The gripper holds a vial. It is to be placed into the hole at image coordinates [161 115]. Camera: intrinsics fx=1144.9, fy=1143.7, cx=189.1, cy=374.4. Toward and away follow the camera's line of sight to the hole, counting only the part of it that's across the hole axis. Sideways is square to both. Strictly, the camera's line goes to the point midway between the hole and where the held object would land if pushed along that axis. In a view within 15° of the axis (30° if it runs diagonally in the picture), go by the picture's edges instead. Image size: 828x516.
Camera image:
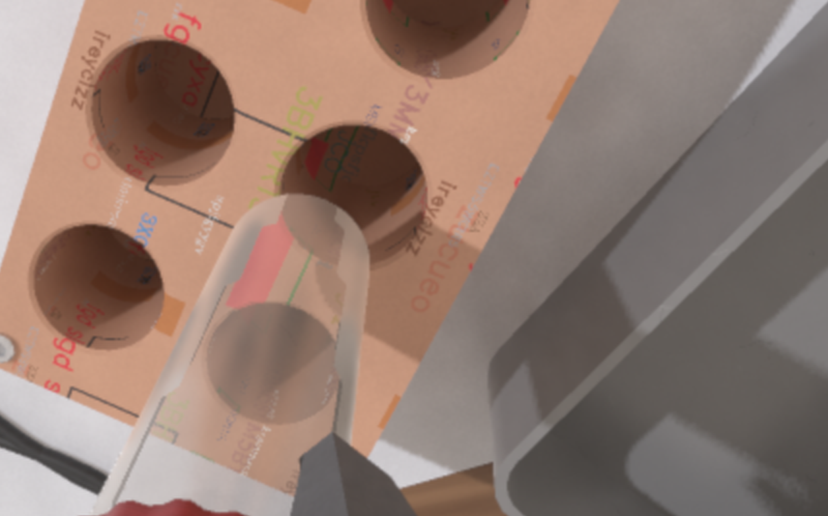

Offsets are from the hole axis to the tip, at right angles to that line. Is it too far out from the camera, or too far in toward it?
Too far out from the camera, 4 mm.
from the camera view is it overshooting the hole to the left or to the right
to the right
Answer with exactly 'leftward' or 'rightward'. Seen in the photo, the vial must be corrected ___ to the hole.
leftward
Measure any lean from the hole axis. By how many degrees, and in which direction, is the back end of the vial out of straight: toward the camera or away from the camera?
3°, toward the camera
